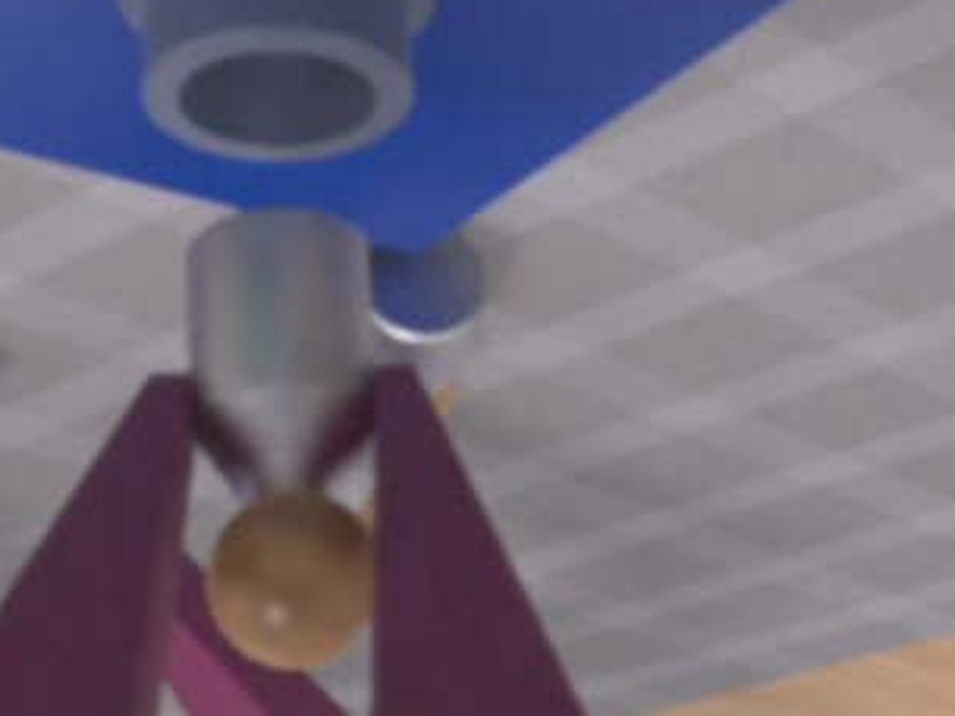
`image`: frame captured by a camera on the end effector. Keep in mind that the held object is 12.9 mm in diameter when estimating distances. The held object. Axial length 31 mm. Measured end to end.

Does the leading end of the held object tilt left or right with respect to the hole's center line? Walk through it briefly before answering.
Leading end at [275, 247]
30 mm back along its center line: [299, 653]
If it were straight, that would be at [274, 663]
The difference has a component of 24.6 px right
At about 15.48 px/mm, that's 24.6 / 15.48 = 1.6 mm
Its rear end leans asin(1.6 / 30) = 3° that way, so its leading end points left
So: Left
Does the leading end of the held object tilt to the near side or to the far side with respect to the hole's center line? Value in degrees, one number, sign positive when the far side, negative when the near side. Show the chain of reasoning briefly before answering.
If it were straight, the held object would be seen about 64° from end-on
It's seen about 61° from end-on
Its rear end leans 64 - 61 = 3° to the near side, so its leading end points to the far side
So: 3
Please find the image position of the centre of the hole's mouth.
[277, 100]
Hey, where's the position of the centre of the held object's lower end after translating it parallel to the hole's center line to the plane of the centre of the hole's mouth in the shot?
[276, 100]
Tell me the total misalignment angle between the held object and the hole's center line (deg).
5
